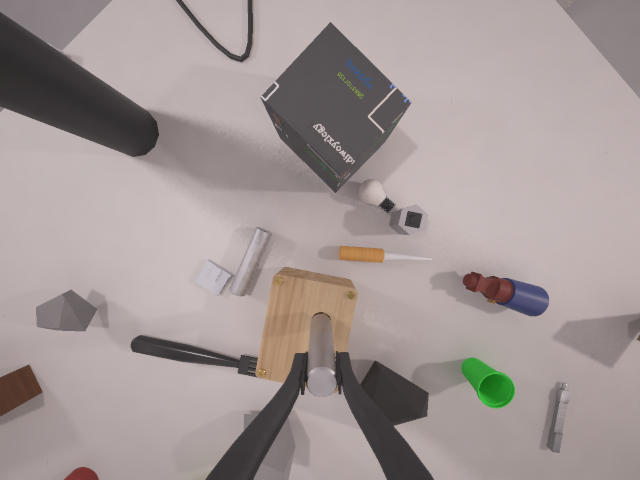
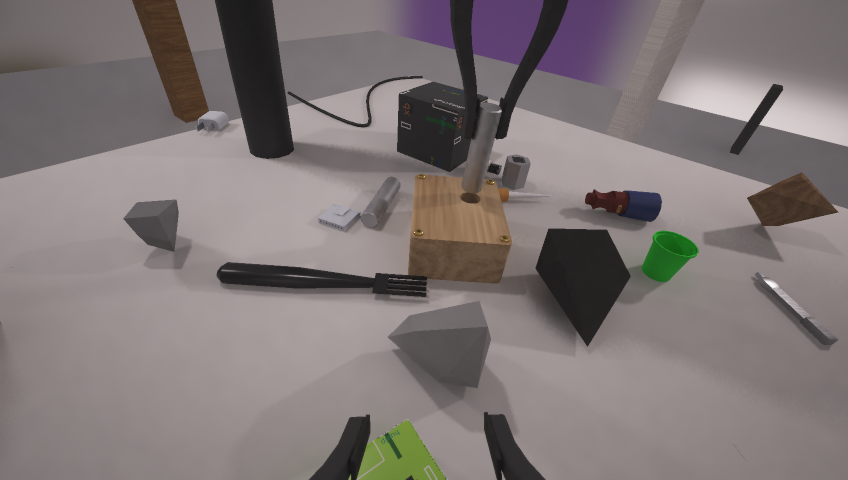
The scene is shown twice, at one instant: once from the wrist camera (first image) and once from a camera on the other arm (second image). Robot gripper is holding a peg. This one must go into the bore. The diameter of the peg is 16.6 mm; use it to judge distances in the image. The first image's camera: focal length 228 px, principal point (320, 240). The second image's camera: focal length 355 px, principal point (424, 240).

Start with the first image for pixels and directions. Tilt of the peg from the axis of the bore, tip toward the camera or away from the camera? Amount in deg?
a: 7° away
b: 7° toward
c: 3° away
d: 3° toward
d

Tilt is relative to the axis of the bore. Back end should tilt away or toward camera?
toward

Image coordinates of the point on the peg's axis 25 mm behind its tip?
(321, 339)

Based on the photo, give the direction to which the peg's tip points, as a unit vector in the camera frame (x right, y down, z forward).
[0.00, -0.09, 1.00]

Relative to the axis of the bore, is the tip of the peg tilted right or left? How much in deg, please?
left, 2°

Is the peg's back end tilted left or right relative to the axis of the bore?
right

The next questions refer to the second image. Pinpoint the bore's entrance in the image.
(470, 197)

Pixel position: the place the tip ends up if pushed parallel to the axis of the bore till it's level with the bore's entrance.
(469, 196)

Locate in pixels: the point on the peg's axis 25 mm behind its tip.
(477, 161)

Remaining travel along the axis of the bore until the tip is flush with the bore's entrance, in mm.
8 mm

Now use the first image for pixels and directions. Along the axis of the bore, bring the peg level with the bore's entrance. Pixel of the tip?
(321, 319)

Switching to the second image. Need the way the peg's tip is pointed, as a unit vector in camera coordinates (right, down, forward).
[-0.11, 0.74, 0.66]

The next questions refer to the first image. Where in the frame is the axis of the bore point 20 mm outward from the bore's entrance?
(320, 332)

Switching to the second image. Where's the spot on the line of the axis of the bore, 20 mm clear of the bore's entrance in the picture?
(474, 176)

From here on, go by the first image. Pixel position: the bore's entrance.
(321, 322)

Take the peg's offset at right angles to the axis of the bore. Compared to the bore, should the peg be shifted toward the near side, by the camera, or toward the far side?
Toward the far side, 2 mm.

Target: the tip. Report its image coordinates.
(320, 323)

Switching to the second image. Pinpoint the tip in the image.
(471, 188)

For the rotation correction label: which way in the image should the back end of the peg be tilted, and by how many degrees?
Left, 2°

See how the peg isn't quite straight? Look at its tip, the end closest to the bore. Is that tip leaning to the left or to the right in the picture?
Left
